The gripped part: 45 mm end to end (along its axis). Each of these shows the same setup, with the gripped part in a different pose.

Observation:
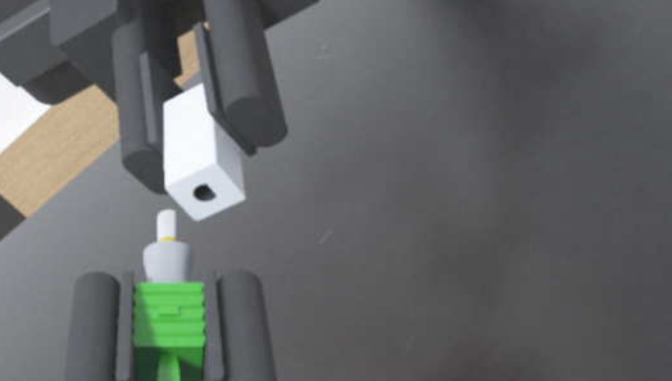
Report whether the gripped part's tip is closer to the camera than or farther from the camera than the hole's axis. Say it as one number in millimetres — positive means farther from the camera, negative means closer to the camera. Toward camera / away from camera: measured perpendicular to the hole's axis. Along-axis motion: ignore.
+3

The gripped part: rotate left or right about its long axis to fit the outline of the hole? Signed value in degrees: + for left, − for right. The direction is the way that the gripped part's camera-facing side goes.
+33

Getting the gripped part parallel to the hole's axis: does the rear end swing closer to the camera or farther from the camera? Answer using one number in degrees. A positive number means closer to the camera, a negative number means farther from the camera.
+2

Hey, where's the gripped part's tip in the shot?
(168,216)

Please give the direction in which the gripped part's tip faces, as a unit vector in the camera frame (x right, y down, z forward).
[0.01, -0.74, 0.68]

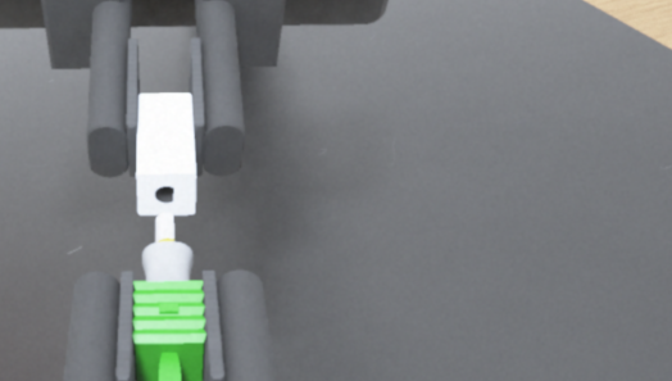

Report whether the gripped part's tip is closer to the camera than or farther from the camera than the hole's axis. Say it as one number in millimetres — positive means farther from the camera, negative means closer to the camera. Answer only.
0

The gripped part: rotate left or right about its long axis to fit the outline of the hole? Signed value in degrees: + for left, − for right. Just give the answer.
0

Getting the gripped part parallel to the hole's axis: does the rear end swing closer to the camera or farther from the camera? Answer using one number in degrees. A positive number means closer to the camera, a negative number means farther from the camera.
0

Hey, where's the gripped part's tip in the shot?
(166,219)

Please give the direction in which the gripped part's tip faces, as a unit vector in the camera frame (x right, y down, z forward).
[-0.01, -0.71, 0.71]

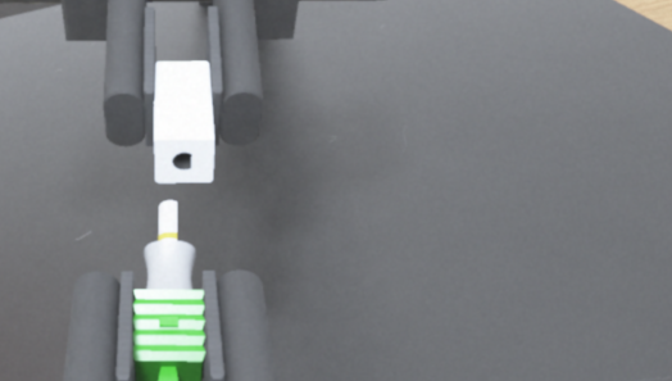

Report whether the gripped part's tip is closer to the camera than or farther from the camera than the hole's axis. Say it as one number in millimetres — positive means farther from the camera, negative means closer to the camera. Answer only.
+1

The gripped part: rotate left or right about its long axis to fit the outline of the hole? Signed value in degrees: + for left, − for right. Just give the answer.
0

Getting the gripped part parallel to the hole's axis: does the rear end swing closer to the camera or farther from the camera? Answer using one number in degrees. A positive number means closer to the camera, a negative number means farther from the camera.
+13

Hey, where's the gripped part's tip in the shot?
(170,206)

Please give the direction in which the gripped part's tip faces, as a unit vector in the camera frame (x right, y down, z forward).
[0.02, -0.85, 0.53]
